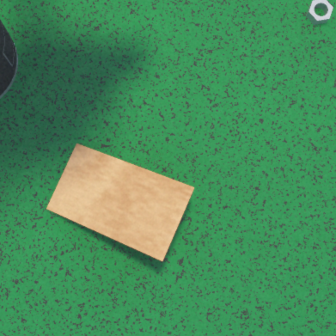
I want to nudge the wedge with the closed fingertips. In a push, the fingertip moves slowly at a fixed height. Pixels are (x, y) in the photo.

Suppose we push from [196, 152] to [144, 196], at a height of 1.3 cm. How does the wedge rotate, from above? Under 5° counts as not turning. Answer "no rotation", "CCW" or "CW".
no rotation
